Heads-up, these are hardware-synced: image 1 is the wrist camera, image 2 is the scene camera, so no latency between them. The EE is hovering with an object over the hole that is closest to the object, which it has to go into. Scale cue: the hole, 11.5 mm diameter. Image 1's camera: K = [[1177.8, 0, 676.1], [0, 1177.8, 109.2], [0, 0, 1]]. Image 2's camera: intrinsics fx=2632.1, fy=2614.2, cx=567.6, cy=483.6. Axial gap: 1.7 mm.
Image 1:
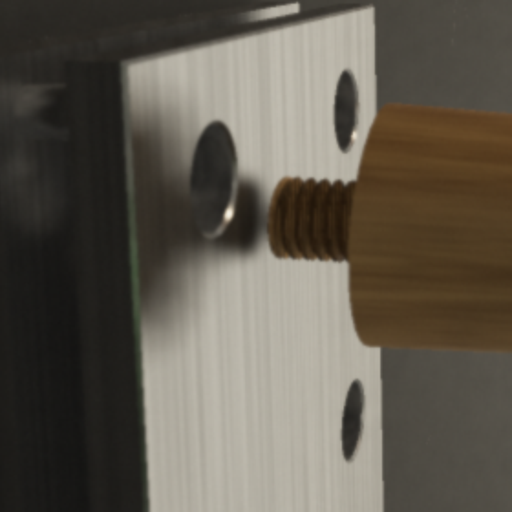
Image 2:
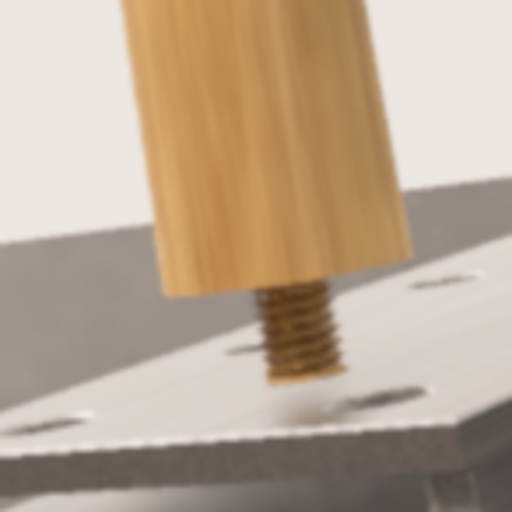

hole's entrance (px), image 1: (215, 179)
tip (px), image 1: (280, 217)
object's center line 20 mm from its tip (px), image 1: (452, 228)
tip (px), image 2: (306, 378)
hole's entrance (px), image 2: (379, 399)
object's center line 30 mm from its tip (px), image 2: (262, 115)
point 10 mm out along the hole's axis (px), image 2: (362, 309)
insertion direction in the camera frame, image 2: [0.16, 0.97, 0.19]
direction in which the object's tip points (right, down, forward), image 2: [0.15, 0.98, 0.15]
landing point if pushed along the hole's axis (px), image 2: (309, 392)
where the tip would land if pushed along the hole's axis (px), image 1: (266, 216)

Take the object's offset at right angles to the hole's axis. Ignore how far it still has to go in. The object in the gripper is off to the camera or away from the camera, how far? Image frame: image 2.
Away from the camera, 14.1 mm.

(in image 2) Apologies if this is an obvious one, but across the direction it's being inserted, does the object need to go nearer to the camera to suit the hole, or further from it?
nearer

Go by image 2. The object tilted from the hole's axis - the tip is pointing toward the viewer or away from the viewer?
toward

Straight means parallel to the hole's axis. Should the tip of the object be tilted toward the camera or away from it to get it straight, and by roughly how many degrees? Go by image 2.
Away from the camera, 2°

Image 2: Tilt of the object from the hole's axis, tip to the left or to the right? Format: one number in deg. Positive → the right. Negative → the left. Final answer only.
-1

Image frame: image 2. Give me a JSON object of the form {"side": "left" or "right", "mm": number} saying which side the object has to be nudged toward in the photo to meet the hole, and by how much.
{"side": "right", "mm": 7.4}

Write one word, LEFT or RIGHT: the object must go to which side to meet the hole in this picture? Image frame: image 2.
RIGHT

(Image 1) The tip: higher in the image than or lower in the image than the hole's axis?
lower

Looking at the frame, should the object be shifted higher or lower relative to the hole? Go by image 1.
Higher

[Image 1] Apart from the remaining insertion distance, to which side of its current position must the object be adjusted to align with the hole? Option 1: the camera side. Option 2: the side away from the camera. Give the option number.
1

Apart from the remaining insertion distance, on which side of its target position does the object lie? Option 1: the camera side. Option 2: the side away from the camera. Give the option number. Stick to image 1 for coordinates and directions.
2
